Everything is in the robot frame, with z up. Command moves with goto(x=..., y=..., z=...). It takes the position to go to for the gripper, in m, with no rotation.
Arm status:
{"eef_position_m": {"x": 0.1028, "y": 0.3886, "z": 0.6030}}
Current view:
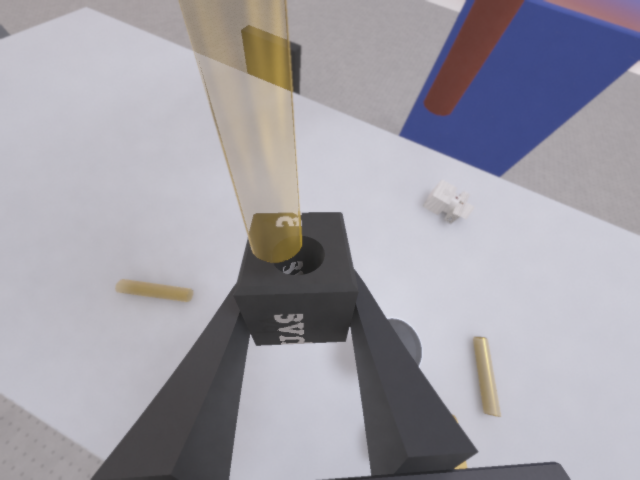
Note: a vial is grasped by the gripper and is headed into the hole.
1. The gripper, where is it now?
{"x": 0.1028, "y": 0.3886, "z": 0.6030}
